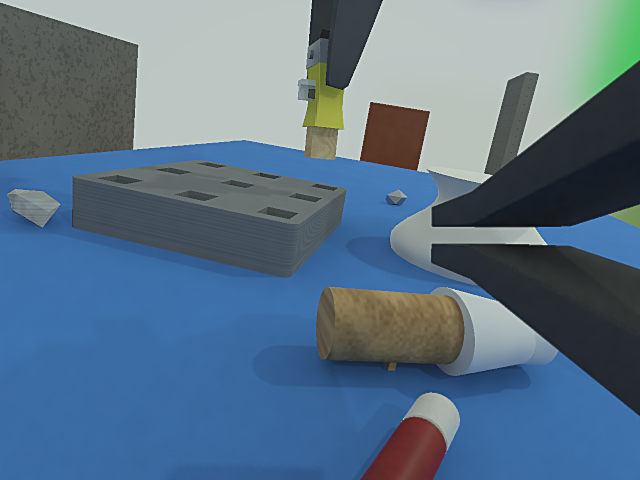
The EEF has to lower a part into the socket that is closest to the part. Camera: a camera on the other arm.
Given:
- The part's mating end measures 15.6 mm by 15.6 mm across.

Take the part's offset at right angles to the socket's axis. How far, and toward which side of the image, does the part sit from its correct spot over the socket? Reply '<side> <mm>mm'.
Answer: right 4.7mm

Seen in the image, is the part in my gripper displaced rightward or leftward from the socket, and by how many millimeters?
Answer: Rightward, 4.7 mm

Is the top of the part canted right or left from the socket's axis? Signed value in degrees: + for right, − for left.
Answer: -4

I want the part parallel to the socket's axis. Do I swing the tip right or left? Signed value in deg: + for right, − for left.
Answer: -4

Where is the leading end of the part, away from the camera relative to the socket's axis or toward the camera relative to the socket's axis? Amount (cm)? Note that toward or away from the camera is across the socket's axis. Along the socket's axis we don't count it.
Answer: Can't tell exactly from this view: probably between 0.40 cm away and 1.90 cm away. I'd look again from closer, or from another side.

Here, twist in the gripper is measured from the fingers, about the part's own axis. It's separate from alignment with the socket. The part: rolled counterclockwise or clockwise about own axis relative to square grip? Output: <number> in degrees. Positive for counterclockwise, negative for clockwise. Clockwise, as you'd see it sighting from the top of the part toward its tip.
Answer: 0

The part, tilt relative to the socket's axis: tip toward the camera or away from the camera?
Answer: Toward

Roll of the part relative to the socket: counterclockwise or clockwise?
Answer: Counterclockwise

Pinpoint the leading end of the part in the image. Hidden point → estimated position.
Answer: (319, 158)

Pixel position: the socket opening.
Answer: (305, 197)

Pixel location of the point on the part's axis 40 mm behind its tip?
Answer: (325, 90)

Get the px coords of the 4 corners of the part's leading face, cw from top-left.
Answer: (305, 156), (327, 158), (334, 160), (310, 157)

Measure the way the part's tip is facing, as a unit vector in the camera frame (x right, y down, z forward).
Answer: [-0.10, 0.97, 0.20]

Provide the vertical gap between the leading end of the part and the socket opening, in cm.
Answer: 2.40 cm

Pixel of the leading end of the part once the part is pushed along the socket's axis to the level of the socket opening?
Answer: (313, 196)

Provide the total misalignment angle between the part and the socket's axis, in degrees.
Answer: 5 degrees
